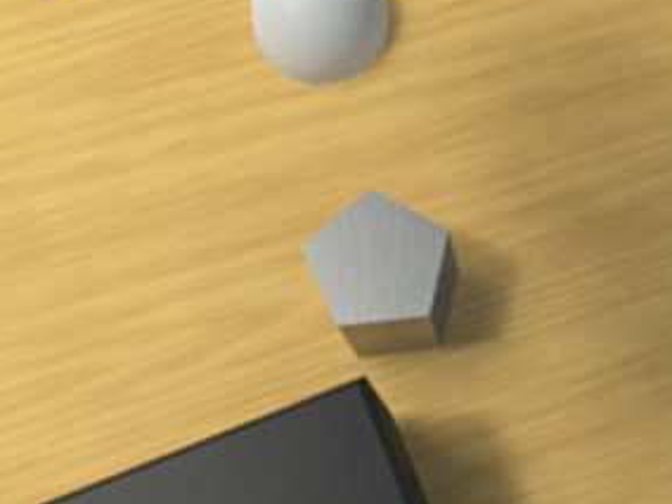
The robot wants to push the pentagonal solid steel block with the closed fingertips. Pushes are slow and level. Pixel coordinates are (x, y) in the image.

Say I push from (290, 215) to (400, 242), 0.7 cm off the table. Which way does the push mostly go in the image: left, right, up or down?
right

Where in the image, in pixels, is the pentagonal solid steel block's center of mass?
(386, 280)

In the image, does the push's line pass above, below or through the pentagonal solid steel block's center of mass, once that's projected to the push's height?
Above it

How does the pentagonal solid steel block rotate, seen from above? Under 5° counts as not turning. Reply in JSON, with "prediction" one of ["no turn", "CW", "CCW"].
{"prediction": "CW"}
